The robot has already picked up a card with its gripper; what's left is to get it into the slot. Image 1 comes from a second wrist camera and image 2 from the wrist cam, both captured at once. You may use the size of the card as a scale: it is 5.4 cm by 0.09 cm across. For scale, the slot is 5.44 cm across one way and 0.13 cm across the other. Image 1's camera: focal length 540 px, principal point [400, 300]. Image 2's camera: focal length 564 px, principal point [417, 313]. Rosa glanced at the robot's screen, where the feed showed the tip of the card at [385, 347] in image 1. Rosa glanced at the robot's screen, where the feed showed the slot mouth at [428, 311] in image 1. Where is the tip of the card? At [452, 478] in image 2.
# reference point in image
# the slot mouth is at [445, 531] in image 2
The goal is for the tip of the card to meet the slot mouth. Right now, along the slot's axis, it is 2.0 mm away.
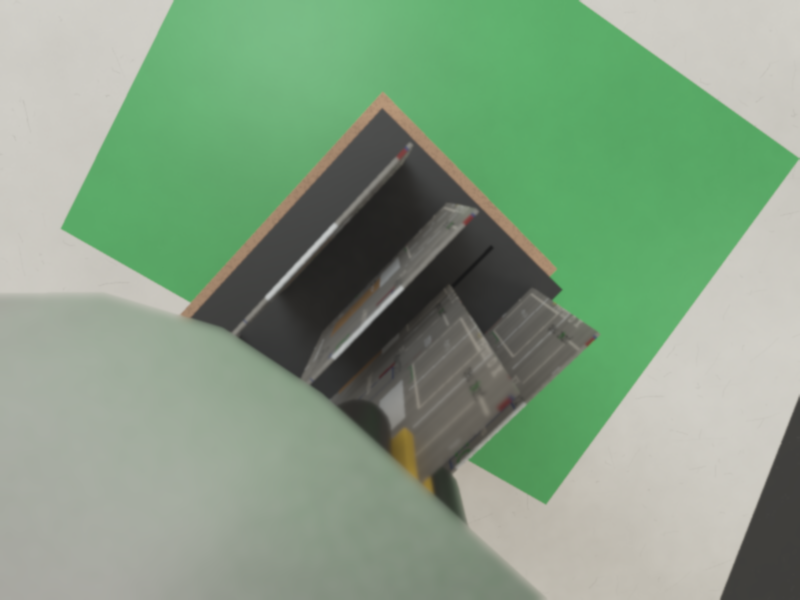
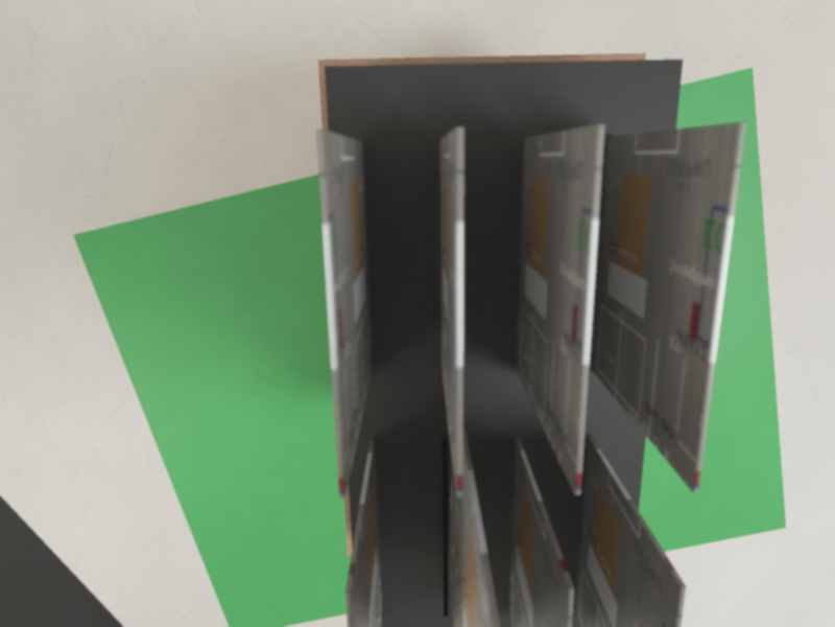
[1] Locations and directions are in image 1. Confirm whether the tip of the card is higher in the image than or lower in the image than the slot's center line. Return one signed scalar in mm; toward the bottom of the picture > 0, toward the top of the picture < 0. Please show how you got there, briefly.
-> Tip at [385, 347], slot at [428, 311]
Gap along the axis ≈ 2.0 mm
Pushed straight in, it lands at [385, 345]
Its miss has a component of 34.3 px toward the bottom of the picture
Scale that way ≈ 3.19 px/mm
Offset = 34.3 / 3.19 = 10.8 mm
Answer: +10.8
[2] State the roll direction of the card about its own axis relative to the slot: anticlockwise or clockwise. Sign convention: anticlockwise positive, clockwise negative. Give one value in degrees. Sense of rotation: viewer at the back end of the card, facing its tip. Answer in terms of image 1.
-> -1
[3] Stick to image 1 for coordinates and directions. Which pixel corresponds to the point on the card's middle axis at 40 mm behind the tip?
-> [384, 397]
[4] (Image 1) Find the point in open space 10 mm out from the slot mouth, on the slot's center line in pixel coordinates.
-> [430, 319]
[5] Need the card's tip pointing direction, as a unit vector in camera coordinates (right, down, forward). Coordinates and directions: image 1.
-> [-0.02, -0.20, 0.98]
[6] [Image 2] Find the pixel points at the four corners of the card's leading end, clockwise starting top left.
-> [452, 383], [456, 383], [452, 565], [449, 565]
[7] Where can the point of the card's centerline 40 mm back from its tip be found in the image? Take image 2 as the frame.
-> [465, 598]
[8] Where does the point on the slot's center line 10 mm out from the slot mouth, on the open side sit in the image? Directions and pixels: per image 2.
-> [447, 557]
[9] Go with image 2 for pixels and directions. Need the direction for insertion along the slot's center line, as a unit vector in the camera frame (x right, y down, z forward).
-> [0.00, -0.27, 0.96]
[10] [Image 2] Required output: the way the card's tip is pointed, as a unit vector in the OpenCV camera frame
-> [0.00, -0.27, 0.96]
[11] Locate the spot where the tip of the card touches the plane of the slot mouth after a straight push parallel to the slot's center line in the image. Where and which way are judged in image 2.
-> [452, 474]
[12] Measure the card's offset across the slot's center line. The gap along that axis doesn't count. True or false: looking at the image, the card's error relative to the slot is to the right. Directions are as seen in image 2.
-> True
